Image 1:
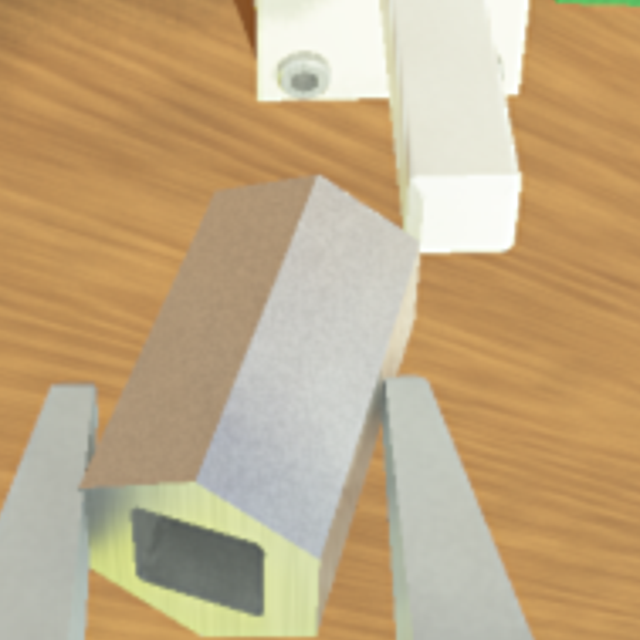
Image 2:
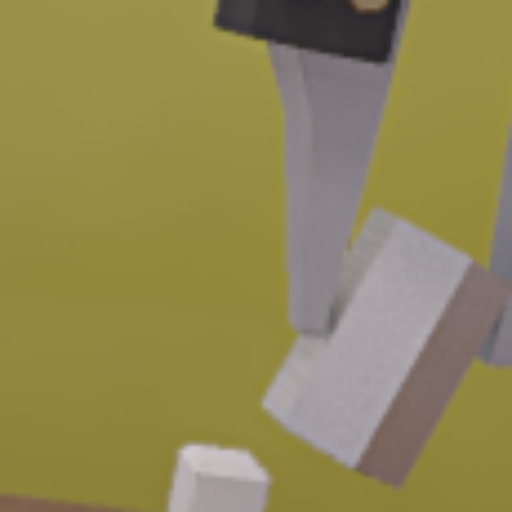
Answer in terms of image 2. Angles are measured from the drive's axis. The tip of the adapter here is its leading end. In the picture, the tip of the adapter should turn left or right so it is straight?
right
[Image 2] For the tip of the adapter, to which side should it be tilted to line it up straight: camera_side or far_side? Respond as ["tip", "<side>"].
["tip", "far_side"]
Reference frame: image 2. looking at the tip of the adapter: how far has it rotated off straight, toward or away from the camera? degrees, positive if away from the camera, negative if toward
-7°
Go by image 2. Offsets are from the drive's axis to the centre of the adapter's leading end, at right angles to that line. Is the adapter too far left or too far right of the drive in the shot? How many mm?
Right, 12.2 mm
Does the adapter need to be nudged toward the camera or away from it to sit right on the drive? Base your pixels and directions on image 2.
Toward it
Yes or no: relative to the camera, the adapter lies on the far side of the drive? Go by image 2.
Yes
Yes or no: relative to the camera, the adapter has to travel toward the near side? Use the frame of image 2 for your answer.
Yes
